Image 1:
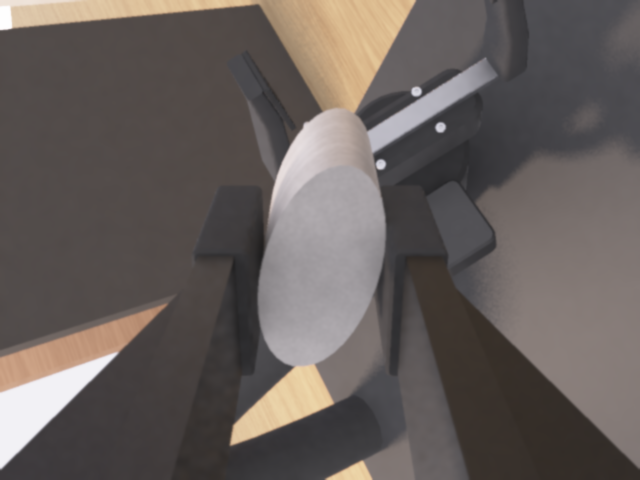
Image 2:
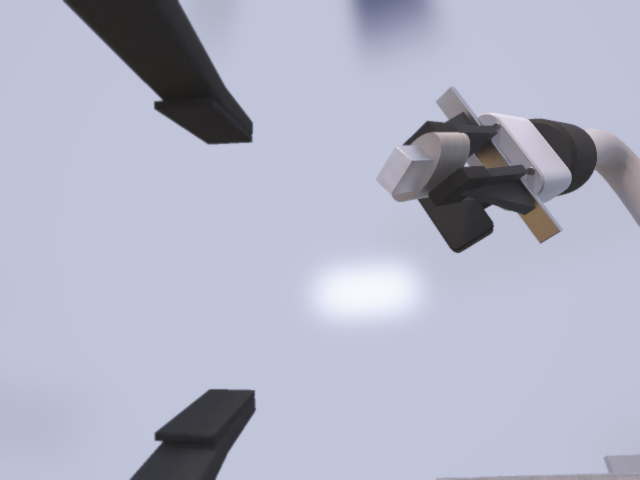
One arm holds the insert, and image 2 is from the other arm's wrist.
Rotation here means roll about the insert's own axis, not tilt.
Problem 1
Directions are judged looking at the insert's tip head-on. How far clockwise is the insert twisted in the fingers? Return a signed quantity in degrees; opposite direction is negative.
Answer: -14
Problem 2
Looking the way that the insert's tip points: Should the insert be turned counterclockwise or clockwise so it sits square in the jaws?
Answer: counterclockwise
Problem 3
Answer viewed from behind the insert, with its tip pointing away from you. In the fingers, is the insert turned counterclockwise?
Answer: no
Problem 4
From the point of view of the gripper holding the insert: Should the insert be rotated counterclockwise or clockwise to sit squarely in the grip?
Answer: counterclockwise
